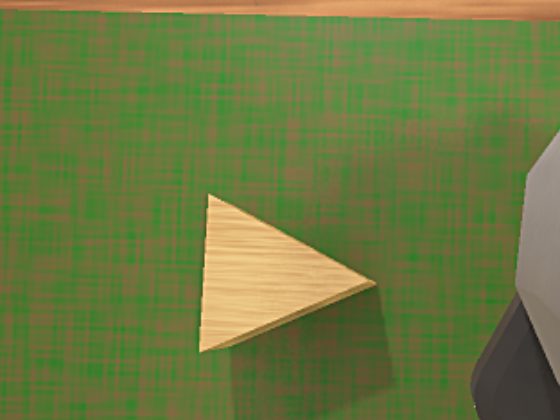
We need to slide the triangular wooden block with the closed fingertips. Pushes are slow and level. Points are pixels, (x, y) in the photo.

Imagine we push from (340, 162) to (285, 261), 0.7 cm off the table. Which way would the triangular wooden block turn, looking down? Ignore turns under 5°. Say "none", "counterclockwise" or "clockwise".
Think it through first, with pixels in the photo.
In the photo, it goes mostly down.
The center of mass is at (270, 277). Projected to the push's height, it's at (278, 278).
The push's line passes through the center of mass.
Pushing down, through the center of mass, slides it with almost no turn.
Answer: none
